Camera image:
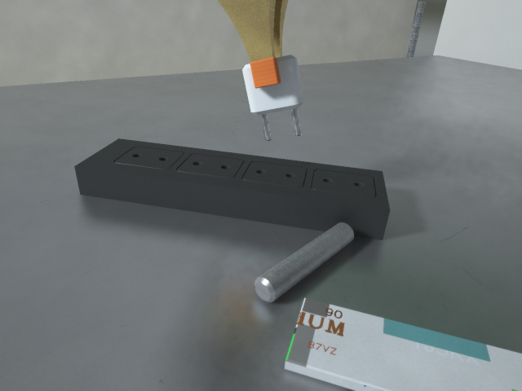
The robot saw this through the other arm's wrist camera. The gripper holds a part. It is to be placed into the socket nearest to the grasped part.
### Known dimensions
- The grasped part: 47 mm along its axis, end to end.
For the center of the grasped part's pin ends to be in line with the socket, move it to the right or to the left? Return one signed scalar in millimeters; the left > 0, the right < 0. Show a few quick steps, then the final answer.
Lower end at [283, 137], socket at [275, 173]
Gap along the axis ≈ 21.4 mm
Pushed straight in, it lands at [280, 169]
Its miss has a component of 4.8 px to the right
Scale that way ≈ 1.56 px/mm
Offset = 4.8 / 1.56 = 3.1 mm
Answer: +3.1

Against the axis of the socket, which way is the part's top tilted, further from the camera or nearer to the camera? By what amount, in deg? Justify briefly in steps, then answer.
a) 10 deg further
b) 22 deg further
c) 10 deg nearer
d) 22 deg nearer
If it were straight, the part would be seen about 70° from end-on
It's seen about 80° from end-on
Its top leans 80 - 70 = 10° further from the camera, so its lower end points nearer to the camera
Answer: a

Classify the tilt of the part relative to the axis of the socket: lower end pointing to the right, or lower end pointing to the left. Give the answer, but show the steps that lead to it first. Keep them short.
Lower end at [283, 137]
30 mm back along its center line: [274, 88]
If it were straight, that would be at [287, 89]
The difference has a component of 13.2 px to the left
At about 1.7 px/mm, that's 13.2 / 1.7 = 7.8 mm
Its top leans asin(7.8 / 30) = 15° that way, so its lower end points to the right
Answer: Right

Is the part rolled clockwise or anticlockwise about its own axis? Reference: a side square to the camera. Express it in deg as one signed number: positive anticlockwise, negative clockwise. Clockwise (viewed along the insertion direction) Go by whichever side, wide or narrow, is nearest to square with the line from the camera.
-11

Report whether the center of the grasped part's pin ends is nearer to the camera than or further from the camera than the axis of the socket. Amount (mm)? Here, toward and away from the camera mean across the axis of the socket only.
Further, 6.8 mm

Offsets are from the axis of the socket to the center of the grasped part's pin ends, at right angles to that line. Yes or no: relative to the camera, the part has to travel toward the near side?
Yes

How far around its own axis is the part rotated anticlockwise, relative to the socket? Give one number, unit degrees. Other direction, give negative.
0

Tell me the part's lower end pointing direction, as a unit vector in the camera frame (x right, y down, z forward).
[0.20, 0.93, 0.30]

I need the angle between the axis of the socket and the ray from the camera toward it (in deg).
65 deg
